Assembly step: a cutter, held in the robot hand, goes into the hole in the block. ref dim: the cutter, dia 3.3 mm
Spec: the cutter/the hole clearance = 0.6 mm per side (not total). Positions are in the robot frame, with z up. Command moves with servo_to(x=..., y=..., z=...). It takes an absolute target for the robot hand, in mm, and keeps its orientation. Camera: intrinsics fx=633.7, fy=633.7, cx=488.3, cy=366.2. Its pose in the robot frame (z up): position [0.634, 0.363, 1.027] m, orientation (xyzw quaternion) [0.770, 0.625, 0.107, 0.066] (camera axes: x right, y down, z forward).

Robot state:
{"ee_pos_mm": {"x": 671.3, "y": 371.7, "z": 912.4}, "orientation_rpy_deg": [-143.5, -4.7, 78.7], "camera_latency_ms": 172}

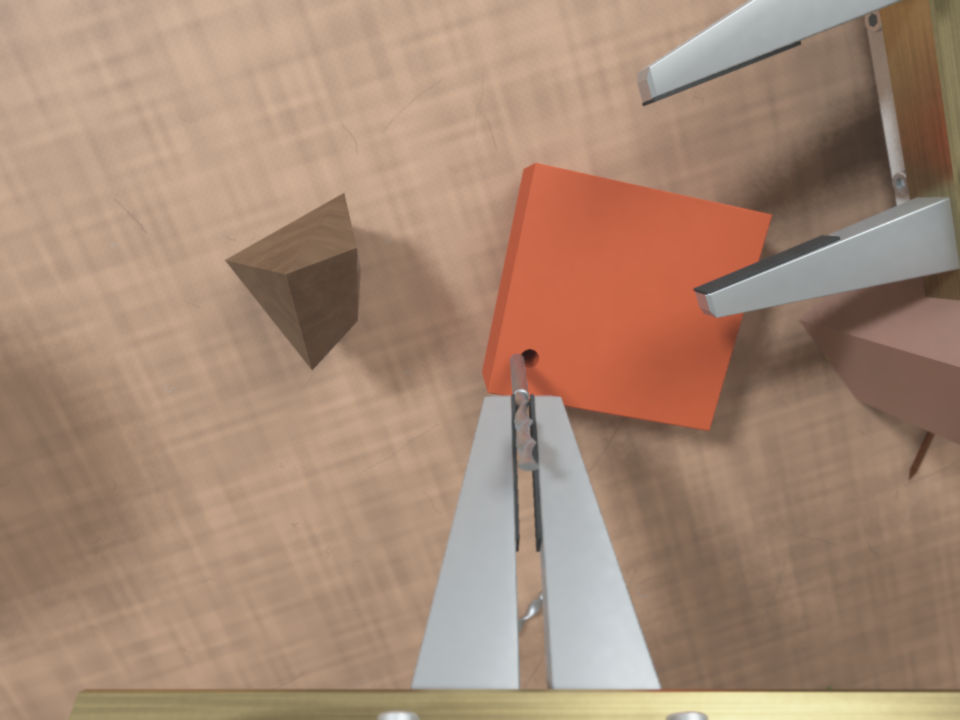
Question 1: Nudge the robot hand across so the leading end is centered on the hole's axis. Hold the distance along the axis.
servo_to(x=671.7, y=374.6, z=912.4)
